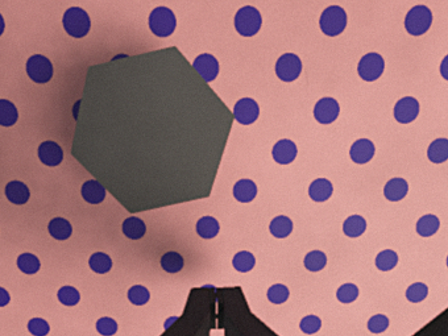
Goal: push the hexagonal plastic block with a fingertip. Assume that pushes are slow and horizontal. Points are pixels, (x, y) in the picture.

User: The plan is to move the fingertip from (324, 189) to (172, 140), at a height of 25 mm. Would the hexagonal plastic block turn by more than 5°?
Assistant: No.
